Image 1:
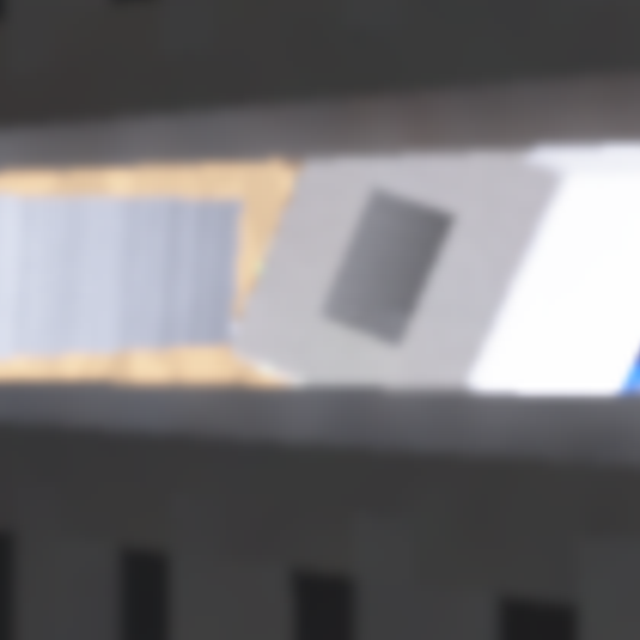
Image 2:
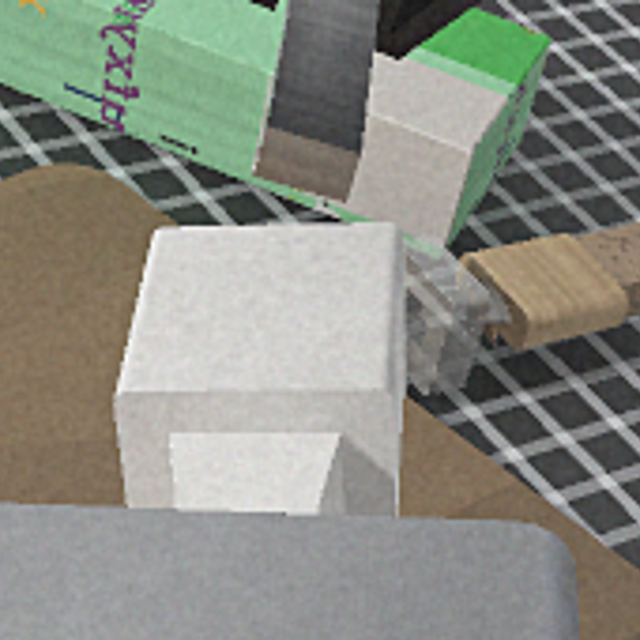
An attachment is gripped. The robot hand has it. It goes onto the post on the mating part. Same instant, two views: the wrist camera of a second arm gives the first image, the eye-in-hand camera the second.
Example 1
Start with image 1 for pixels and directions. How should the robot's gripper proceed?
Twist the attachment 17.9° clockwise, as seen from its tail end. Then push it straight on.
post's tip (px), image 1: (197, 269)
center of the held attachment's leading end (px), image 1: (386, 266)
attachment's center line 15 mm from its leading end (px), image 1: (531, 260)
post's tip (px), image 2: (306, 165)
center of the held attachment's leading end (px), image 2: (281, 313)
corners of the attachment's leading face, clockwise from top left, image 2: (151, 224), (404, 219), (404, 396), (170, 399)
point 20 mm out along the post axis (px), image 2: (279, 342)
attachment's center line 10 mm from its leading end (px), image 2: (267, 416)
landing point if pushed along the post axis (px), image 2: (304, 167)
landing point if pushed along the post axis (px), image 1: (193, 270)
